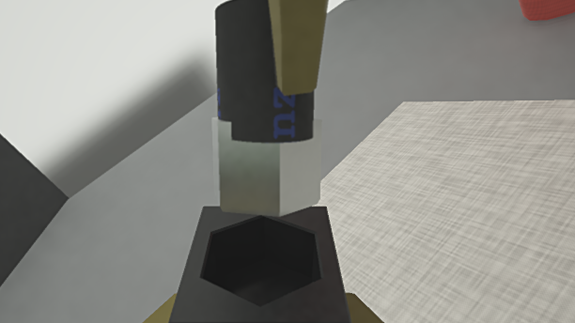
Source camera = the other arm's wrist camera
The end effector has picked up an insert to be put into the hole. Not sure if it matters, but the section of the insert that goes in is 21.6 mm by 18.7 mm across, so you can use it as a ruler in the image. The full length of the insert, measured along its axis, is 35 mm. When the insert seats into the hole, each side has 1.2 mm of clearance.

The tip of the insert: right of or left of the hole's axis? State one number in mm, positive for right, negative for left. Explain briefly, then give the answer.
Tip at [265, 200], hole at [262, 252]
Gap along the axis ≈ 8.3 mm
Pushed straight in, it lands at [265, 233]
Its miss has a component of 3.1 px right
Scale that way ≈ 5.03 px/mm
Offset = 3.1 / 5.03 = 0.6 mm
Answer: 0.6
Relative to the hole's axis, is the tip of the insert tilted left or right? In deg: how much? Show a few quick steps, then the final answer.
Tip at [265, 200]
30 mm back along its center line: [264, 39]
If it were straight, that would be at [262, 40]
The difference has a component of 1.8 px right
At about 5.93 px/mm, that's 1.8 / 5.93 = 0.3 mm
Its tail end leans asin(0.3 / 30) = 1° that way, so its tip points left
Answer: Left, 1 degree
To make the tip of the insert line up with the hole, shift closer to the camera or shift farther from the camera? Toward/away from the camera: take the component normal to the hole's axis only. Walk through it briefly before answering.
Tip at [265, 200], hole at [262, 252]
Gap along the axis ≈ 8.3 mm
Pushed straight in, it lands at [265, 233]
Its miss has a component of 19.2 px farther from the camera
Scale that way ≈ 3.33 px/mm
Offset = 19.2 / 3.33 = 5.8 mm
Answer: Closer
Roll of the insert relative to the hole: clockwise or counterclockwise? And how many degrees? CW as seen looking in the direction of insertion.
Counterclockwise, 15 degrees
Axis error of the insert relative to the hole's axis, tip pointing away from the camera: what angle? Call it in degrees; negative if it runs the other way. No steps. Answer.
-17
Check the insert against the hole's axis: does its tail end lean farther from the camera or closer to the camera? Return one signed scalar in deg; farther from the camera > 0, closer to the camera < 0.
17
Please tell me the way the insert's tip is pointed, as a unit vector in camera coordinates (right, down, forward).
[0.00, 0.98, 0.19]
